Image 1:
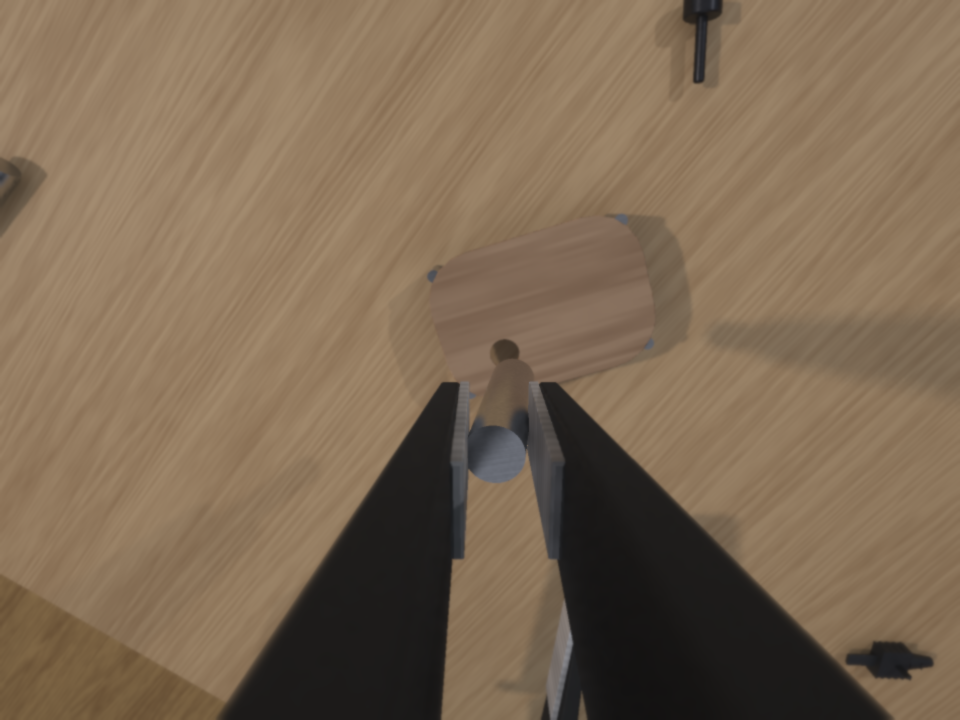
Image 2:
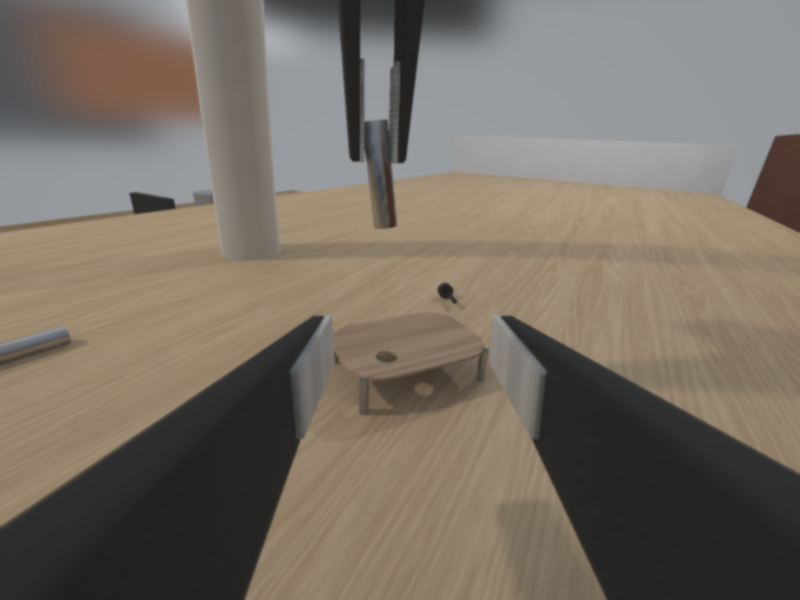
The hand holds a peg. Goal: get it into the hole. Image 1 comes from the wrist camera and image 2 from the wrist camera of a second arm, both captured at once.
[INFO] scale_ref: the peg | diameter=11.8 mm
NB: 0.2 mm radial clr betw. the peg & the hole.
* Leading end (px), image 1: [513, 379]
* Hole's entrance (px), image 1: [504, 353]
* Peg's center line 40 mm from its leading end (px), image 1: [498, 438]
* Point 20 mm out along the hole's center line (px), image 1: [507, 368]
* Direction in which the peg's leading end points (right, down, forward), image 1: [0.13, -0.26, 0.96]
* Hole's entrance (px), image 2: [386, 356]
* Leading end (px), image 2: [385, 226]
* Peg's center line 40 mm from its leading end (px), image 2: [376, 138]
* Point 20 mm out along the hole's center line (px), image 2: [387, 323]
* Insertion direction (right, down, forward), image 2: [-0.04, 0.92, 0.40]
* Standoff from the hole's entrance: 69 mm
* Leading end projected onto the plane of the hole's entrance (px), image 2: [382, 345]
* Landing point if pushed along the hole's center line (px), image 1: [502, 325]

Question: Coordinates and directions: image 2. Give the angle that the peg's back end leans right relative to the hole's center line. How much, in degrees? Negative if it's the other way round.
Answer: -8

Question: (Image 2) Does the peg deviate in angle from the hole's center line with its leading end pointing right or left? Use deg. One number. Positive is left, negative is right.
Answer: -8

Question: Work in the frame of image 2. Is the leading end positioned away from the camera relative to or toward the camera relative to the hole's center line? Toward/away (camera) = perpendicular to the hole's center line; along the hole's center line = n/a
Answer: Away

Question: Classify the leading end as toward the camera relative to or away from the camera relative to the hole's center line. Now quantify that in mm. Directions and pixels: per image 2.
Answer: Away, 11 mm
